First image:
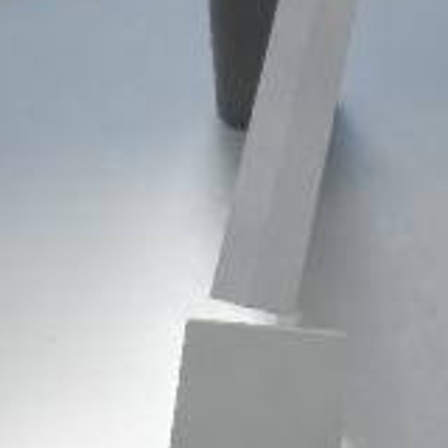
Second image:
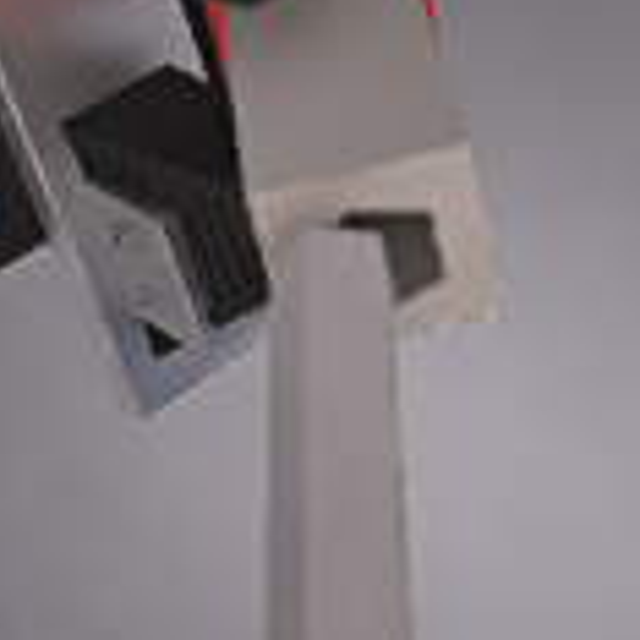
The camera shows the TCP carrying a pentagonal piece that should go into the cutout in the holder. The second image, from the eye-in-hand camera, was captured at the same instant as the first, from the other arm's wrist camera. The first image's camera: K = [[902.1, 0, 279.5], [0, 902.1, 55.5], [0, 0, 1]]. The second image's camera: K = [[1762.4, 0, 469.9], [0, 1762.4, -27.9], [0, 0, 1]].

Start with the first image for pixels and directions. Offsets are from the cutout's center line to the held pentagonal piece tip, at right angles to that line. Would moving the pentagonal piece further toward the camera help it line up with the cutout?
No
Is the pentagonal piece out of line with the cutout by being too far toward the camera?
Yes
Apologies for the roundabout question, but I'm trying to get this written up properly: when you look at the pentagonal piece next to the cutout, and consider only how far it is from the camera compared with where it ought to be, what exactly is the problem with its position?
It's too close to the camera
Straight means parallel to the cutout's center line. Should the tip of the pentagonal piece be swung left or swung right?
It should be swung right.
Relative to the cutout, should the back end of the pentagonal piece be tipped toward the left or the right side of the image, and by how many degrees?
Toward the left side, 7 degrees
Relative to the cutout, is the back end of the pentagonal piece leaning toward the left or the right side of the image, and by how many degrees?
Toward the right side, 7 degrees
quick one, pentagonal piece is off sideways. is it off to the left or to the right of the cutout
to the left
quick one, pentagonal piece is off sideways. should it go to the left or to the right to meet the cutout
to the right
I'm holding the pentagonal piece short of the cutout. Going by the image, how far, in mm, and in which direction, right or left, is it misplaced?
2.2 mm, left
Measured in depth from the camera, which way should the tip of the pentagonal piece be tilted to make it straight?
Toward the camera
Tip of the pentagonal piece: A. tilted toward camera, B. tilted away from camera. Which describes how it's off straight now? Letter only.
B
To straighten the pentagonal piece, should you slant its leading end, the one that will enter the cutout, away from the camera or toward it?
toward
